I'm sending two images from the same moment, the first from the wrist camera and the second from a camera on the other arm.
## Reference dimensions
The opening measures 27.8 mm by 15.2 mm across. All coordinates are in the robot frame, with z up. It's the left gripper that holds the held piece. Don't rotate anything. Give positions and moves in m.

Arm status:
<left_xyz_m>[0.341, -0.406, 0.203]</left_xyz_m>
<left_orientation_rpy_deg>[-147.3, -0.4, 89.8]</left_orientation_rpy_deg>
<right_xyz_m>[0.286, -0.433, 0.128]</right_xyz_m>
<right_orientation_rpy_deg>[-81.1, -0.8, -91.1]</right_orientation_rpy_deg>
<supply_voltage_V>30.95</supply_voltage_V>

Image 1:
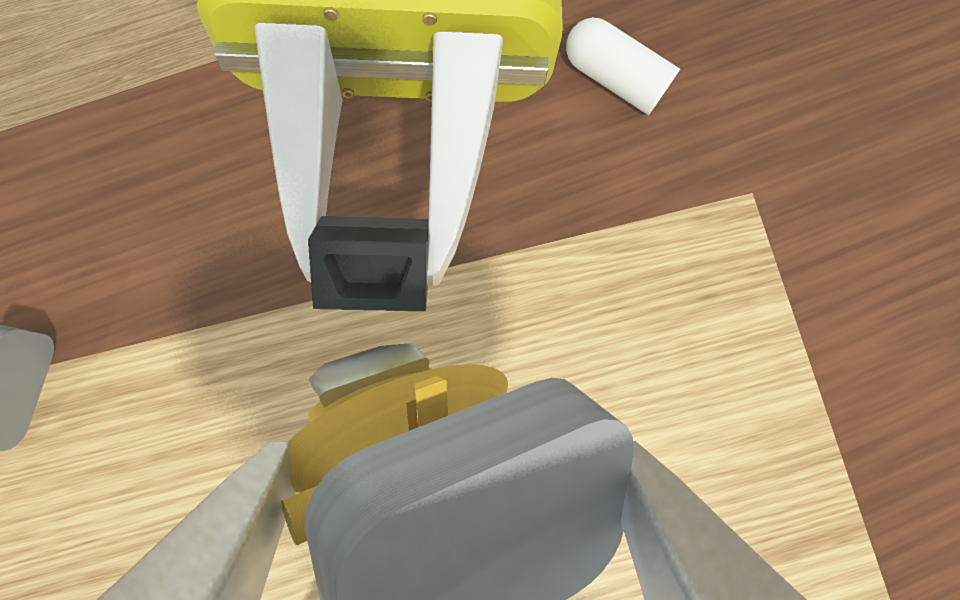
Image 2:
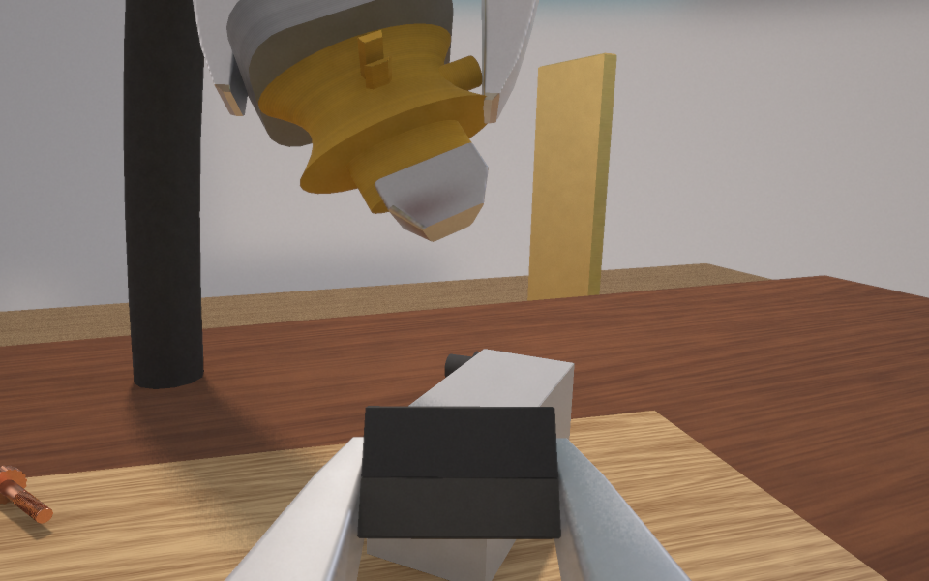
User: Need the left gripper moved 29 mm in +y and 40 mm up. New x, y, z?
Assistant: [0.341, -0.377, 0.243]
